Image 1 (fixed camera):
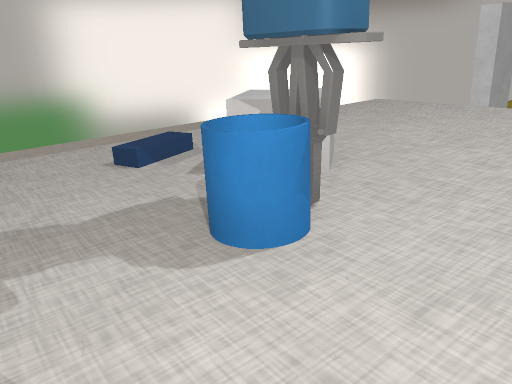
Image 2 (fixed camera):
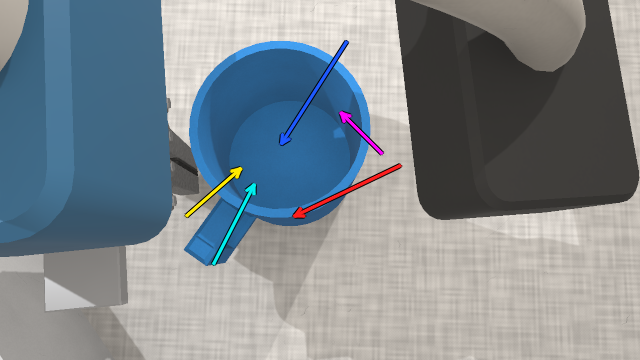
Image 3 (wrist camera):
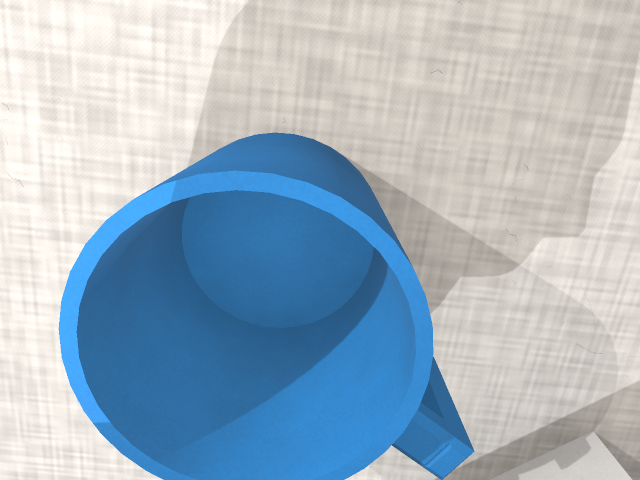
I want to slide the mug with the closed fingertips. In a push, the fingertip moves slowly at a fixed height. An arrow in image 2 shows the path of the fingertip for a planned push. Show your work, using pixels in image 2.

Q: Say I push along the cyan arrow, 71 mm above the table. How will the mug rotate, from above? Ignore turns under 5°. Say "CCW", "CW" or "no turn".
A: Center of mass: [279, 158]
Path: [213, 263] to [254, 185]
Looking along the push, its line passes 1 mm right of the center of mass.
That leaves almost no lever to turn it.
Answer: no turn
